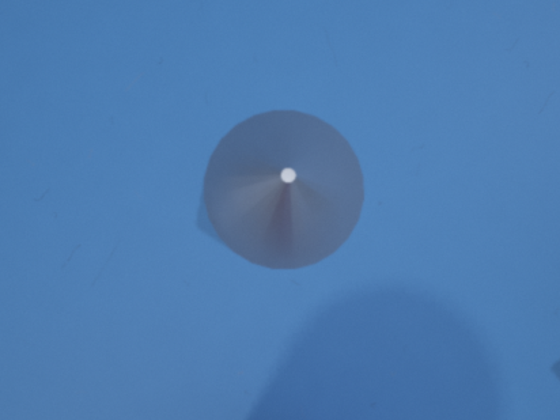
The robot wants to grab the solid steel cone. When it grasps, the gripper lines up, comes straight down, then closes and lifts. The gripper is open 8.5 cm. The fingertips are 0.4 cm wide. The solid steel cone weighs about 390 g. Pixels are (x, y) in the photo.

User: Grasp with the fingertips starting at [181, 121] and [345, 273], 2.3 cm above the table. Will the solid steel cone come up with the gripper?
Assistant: No.
